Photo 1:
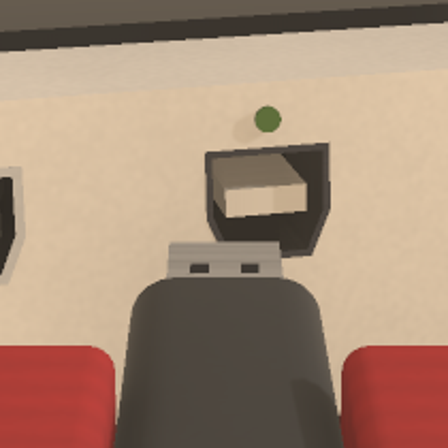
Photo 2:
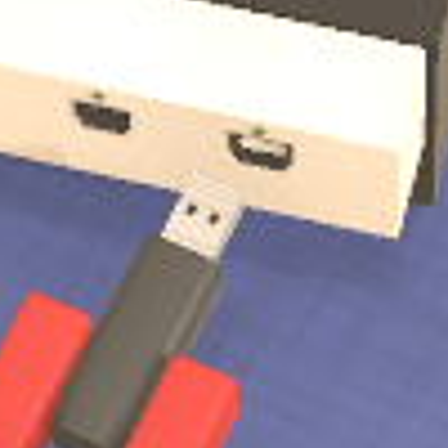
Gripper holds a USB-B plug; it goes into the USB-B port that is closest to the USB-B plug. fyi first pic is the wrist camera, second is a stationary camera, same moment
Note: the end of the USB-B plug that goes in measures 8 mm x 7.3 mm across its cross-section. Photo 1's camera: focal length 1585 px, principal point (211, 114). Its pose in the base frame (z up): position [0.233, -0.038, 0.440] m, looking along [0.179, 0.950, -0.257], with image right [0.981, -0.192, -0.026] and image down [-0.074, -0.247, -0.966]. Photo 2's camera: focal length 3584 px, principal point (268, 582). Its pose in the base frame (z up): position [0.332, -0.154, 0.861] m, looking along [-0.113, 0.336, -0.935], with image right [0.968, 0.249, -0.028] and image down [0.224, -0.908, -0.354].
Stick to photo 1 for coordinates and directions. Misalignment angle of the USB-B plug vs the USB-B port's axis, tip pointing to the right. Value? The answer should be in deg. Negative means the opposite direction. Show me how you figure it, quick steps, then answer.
Tip at (224, 288)
20 mm back along its center line: (226, 406)
If it were straight, that would be at (288, 401)
The difference has a component of 61.0 px to the left
At about 15.92 px/mm, that's 61.0 / 15.92 = 3.8 mm
Its back end leans asin(3.8 / 20) = 11° that way, so its tip points to the right
Final answer: 11
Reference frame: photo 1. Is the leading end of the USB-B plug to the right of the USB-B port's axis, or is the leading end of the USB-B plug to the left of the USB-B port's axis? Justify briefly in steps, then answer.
Tip at (224, 288), USB-B port at (268, 203)
Gap along the axis ≈ 5.6 mm
Pushed straight in, it lands at (209, 262)
Its miss has a component of 58.9 px to the left
Scale that way ≈ 12.75 px/mm
Offset = 58.9 / 12.75 = 4.6 mm
Final answer: Left
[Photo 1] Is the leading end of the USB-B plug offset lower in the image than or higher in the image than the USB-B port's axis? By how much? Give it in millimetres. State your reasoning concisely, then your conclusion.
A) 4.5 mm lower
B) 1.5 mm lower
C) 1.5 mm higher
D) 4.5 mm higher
Tip at (224, 288), USB-B port at (268, 203)
Gap along the axis ≈ 5.6 mm
Pushed straight in, it lands at (209, 262)
Its miss has a component of 55.0 px toward the bottom of the picture
Scale that way ≈ 12.35 px/mm
Offset = 55.0 / 12.35 = 4.5 mm
Final answer: A
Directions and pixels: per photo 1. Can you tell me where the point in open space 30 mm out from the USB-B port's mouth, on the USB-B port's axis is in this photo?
(384, 357)
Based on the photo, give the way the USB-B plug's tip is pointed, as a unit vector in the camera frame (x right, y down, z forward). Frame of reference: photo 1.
[0.00, -0.26, 0.97]
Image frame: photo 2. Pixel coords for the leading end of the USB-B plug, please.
(220, 193)
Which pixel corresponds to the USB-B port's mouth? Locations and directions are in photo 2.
(261, 152)
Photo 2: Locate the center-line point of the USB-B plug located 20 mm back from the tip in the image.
(159, 307)
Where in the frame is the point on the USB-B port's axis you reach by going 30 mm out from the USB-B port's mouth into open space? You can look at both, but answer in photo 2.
(207, 337)
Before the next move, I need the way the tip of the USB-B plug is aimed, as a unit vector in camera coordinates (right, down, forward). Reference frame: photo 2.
[0.43, -0.85, 0.31]
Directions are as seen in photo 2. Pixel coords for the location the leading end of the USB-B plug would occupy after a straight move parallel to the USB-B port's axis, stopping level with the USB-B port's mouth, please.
(230, 159)
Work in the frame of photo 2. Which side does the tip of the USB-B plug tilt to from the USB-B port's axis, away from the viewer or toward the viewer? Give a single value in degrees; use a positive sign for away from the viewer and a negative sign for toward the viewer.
-2
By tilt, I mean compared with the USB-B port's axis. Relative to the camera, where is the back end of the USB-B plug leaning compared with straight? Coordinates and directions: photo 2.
Away from the camera
